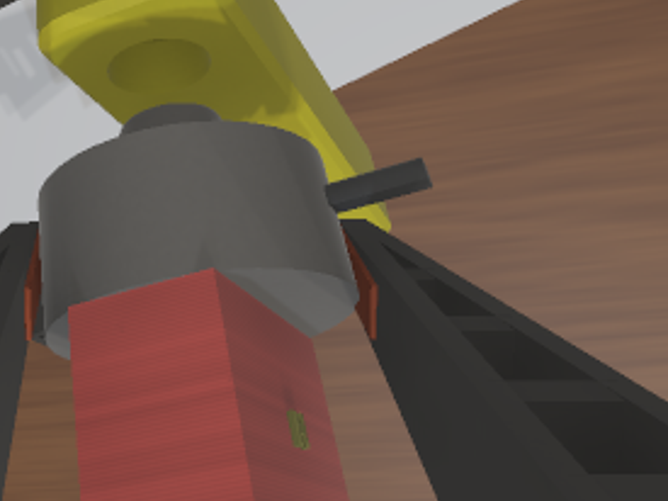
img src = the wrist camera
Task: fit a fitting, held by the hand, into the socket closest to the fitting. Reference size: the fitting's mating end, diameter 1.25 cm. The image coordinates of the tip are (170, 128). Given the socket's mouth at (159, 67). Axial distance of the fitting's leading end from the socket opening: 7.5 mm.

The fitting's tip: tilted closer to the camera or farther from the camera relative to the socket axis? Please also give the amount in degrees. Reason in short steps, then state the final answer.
If it were straight, the fitting would be seen about 62° from end-on
It's seen about 63° from end-on
Its back end leans 63 - 62 = 1° farther from the camera, so its tip points closer to the camera
Answer: Closer, 1°
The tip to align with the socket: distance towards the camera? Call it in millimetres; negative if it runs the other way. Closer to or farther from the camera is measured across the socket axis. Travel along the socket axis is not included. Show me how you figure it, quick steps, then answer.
Tip at (170, 128), socket at (159, 67)
Gap along the axis ≈ 7.5 mm
Pushed straight in, it lands at (163, 74)
Its miss has a component of 6.8 px farther from the camera
Scale that way ≈ 4.25 px/mm
Offset = 6.8 / 4.25 = 1.6 mm
Answer: 1.6
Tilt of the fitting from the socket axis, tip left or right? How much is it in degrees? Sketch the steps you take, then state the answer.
Tip at (170, 128)
30 mm back along its center line: (214, 402)
If it were straight, that would be at (209, 402)
The difference has a component of 4.8 px right
At about 10.26 px/mm, that's 4.8 / 10.26 = 0.5 mm
Its back end leans asin(0.5 / 30) = 1° that way, so its tip points left
Answer: Left, 1°
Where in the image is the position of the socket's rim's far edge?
(162, 93)
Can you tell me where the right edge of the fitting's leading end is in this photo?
(220, 120)
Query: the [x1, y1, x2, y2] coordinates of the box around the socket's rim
[107, 38, 211, 94]
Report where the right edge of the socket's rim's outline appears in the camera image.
(211, 60)
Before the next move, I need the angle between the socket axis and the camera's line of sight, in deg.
58°
